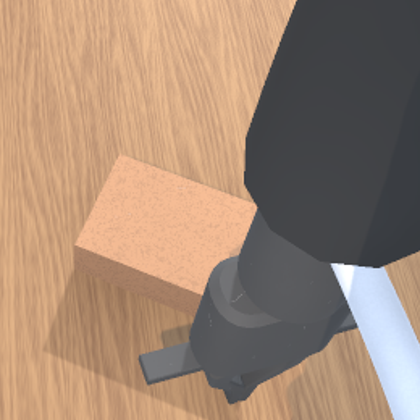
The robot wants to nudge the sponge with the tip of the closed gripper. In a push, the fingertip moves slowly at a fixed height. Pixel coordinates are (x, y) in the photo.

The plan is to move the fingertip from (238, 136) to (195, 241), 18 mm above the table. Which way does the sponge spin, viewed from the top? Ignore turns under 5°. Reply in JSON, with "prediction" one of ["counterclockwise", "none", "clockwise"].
{"prediction": "clockwise"}
